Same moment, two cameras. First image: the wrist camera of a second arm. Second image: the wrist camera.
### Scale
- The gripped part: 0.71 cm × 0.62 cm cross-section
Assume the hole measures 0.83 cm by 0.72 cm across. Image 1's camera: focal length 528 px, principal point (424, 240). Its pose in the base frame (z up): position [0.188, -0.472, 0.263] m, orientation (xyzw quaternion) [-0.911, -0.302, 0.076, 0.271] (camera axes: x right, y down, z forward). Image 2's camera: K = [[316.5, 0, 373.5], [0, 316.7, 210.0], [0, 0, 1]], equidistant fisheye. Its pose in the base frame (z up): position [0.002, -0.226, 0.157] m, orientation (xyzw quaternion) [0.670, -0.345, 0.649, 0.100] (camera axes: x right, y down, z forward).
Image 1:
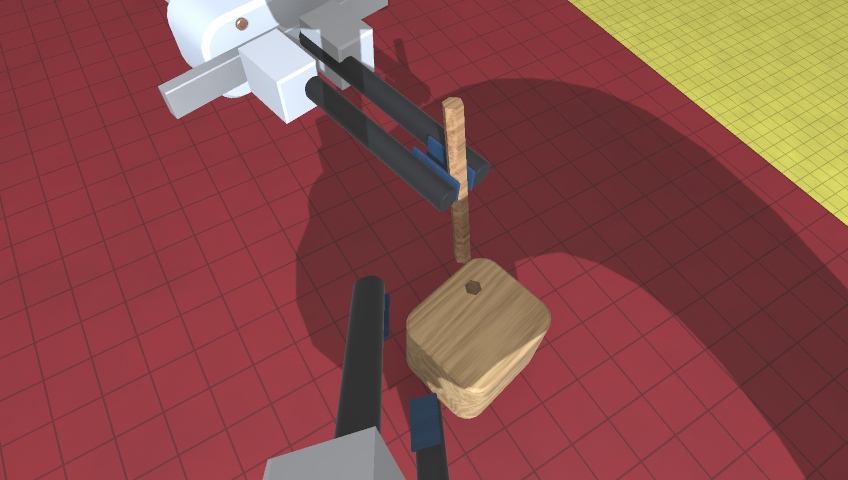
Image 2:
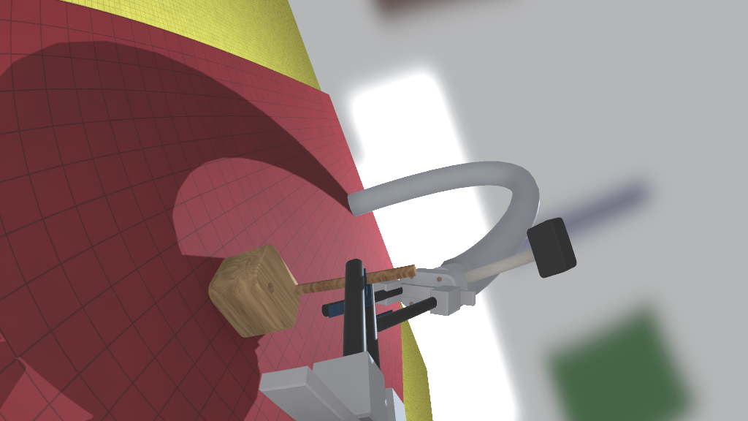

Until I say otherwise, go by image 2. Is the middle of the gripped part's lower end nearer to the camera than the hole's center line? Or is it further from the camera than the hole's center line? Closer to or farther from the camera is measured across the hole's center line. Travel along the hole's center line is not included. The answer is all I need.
Nearer

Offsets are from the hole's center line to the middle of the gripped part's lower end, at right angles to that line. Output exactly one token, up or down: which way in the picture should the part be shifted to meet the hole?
up

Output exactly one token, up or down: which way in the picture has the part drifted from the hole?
down

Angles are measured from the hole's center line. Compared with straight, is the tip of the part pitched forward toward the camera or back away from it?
The tip is pitched back away from the camera.

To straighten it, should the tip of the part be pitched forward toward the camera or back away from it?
The tip should be pitched forward toward the camera.

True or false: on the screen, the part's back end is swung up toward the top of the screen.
False
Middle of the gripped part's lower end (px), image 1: (462, 257)
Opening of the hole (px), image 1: (473, 287)
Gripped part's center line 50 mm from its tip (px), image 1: (457, 172)
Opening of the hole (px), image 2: (270, 287)
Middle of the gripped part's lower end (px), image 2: (297, 289)
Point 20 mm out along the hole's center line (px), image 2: (295, 280)
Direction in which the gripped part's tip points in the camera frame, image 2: [-0.93, 0.23, 0.29]
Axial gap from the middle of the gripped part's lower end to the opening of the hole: 21.4 mm
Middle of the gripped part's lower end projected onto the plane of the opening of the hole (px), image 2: (270, 296)
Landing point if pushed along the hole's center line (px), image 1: (458, 280)
